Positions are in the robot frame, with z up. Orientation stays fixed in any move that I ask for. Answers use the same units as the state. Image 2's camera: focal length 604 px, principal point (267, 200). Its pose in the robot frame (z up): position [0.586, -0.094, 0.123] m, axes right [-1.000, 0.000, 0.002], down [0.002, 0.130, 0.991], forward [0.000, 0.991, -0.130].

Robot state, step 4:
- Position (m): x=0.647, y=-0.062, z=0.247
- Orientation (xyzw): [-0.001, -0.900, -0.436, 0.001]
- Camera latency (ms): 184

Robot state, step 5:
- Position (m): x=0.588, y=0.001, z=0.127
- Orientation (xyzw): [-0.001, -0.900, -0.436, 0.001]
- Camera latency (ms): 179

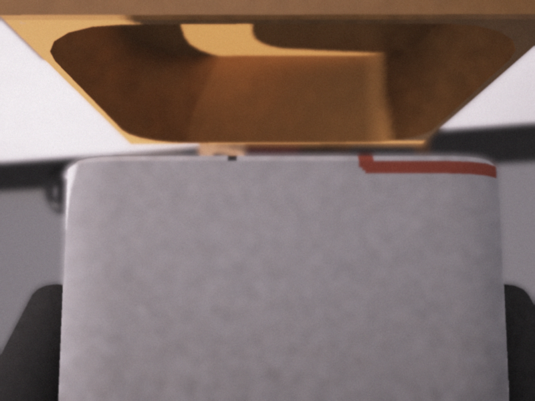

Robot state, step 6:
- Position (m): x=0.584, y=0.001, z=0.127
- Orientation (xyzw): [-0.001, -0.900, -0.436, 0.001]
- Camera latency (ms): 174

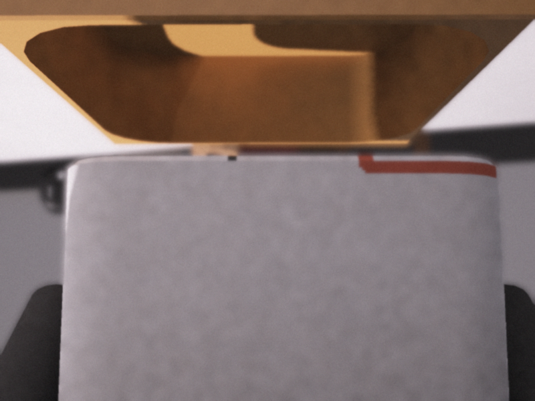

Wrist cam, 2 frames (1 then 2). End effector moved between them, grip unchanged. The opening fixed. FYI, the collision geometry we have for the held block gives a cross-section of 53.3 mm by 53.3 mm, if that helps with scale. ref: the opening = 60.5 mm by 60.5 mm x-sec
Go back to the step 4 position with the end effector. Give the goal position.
x=0.647, y=-0.062, z=0.247
